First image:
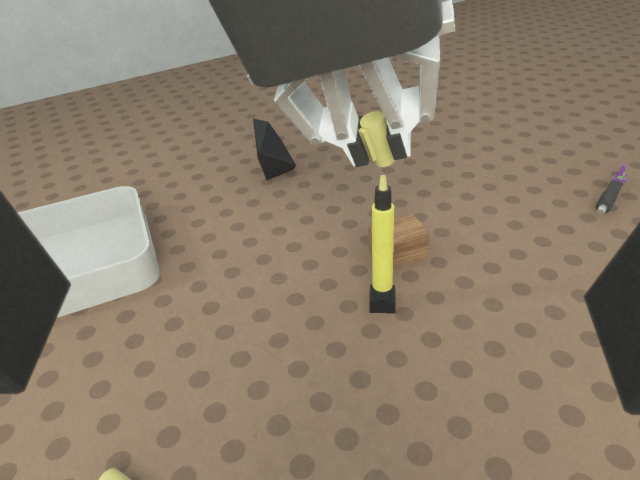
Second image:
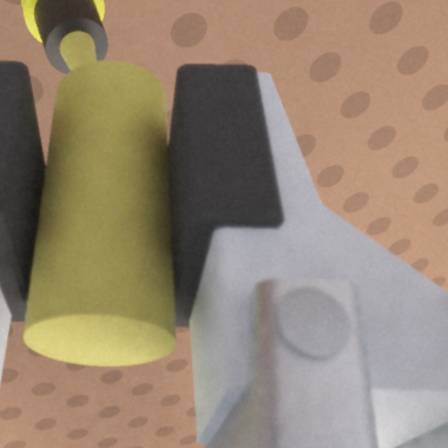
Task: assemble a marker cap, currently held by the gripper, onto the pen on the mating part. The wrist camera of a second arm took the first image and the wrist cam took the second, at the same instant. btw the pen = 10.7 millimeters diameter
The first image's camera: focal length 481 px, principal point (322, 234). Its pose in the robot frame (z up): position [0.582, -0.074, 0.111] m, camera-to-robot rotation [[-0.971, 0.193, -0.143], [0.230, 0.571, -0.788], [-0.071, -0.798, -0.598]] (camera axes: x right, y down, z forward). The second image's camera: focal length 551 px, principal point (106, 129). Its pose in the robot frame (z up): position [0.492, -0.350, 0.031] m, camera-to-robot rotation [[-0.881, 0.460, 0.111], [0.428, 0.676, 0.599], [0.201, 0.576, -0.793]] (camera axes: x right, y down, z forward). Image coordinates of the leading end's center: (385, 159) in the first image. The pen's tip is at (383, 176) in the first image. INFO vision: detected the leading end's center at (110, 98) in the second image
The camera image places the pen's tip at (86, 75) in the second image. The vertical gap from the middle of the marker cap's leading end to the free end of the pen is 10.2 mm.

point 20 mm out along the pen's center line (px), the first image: (383, 145)
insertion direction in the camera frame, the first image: [0.07, 0.80, 0.60]
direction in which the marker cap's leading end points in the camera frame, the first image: [0.35, 0.61, 0.71]
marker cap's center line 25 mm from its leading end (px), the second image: (101, 295)
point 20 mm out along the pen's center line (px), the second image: (118, 164)
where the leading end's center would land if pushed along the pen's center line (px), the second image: (95, 59)
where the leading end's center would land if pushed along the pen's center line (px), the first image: (385, 174)
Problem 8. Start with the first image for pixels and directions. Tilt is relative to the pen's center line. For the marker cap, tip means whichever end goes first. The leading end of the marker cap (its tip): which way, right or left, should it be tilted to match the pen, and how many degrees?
Left, 15°
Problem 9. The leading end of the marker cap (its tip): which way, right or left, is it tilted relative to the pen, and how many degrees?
Right, 15°
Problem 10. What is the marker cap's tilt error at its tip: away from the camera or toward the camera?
The tip is off by 14° away from the camera.
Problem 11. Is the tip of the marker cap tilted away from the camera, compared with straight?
Yes
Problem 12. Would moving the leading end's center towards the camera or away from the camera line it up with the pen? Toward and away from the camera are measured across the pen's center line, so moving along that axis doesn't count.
towards
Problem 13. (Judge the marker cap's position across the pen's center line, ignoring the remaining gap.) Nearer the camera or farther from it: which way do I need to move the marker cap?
Nearer the camera.
